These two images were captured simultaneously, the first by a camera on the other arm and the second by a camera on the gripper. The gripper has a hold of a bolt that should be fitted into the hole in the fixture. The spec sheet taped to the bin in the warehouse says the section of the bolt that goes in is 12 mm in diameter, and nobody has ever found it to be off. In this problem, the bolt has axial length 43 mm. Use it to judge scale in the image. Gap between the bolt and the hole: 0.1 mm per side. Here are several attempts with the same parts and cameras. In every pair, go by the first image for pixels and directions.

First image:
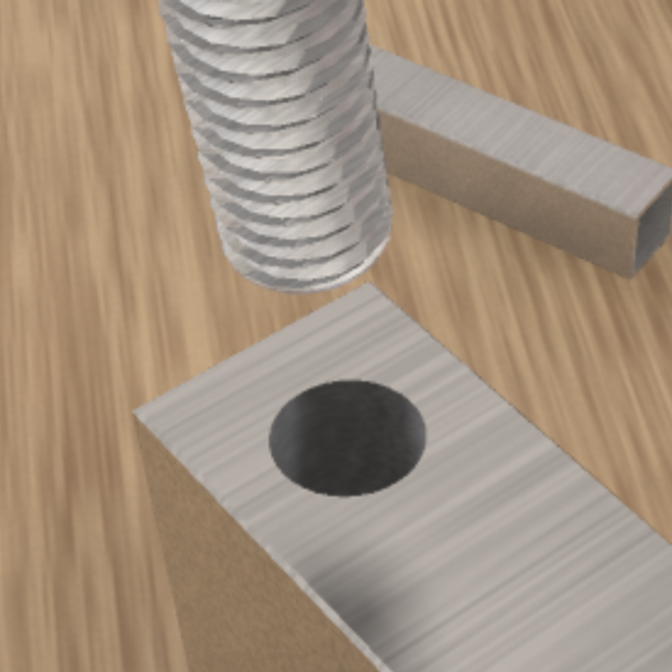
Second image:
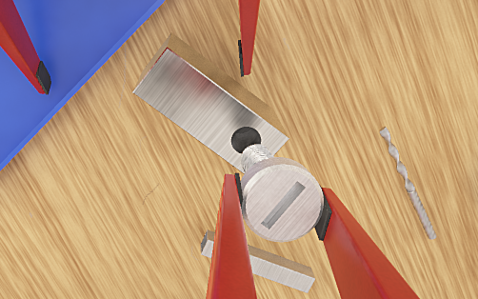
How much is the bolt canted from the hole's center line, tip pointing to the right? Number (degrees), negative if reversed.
4
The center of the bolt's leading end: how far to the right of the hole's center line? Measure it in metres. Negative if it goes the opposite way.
-0.0017
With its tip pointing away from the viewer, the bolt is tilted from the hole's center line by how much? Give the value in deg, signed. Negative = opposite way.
6
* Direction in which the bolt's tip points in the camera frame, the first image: [0.08, 0.51, 0.86]

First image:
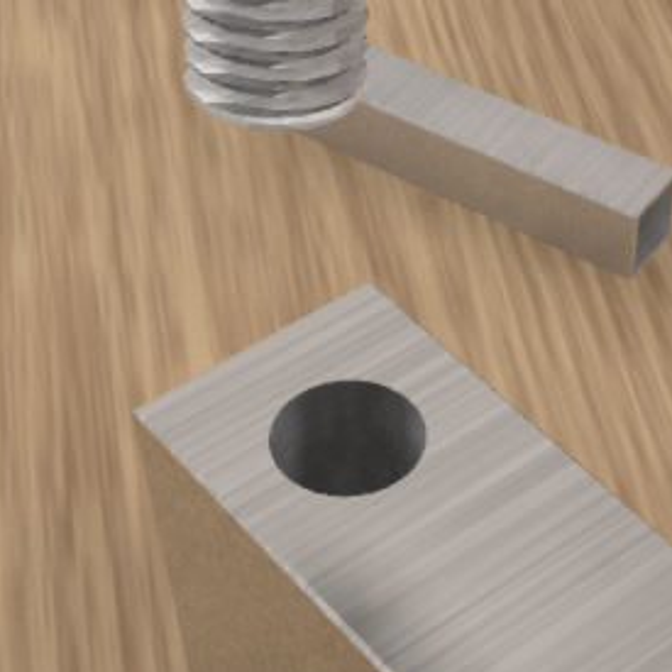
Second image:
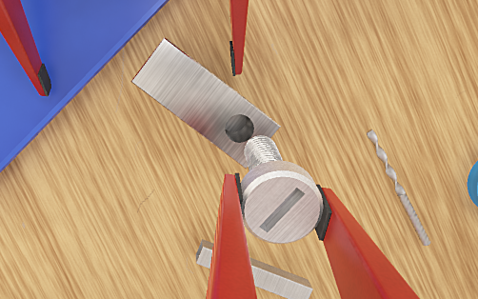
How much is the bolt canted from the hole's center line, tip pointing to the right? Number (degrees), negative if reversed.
-4
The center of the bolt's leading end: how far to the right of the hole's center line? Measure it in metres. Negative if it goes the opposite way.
-0.0029
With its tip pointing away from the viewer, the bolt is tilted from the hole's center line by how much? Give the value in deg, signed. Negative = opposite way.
-9
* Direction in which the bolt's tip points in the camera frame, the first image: [-0.04, 0.71, 0.70]
